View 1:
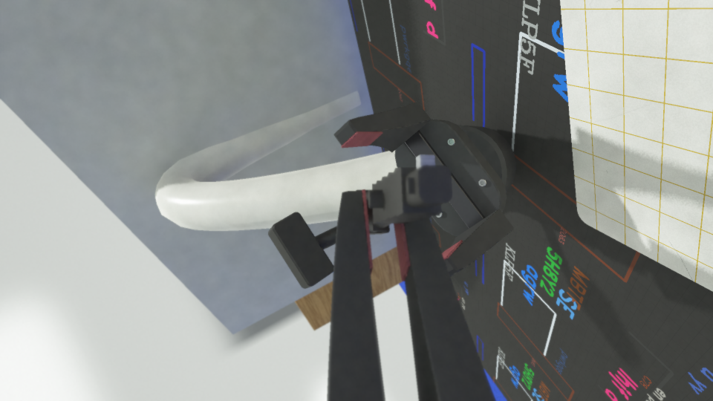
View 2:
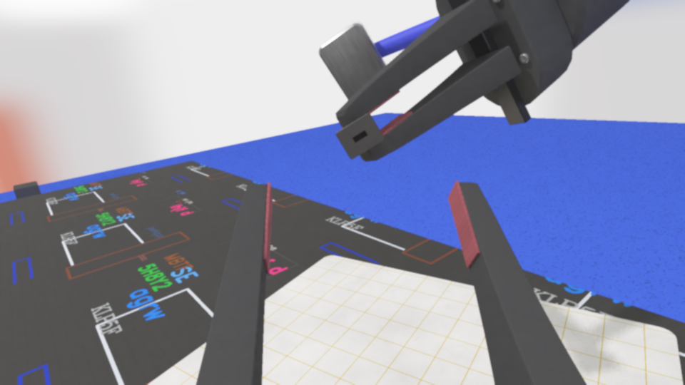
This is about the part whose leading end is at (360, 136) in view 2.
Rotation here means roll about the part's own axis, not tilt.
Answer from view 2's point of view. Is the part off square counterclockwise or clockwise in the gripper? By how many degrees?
0 degrees
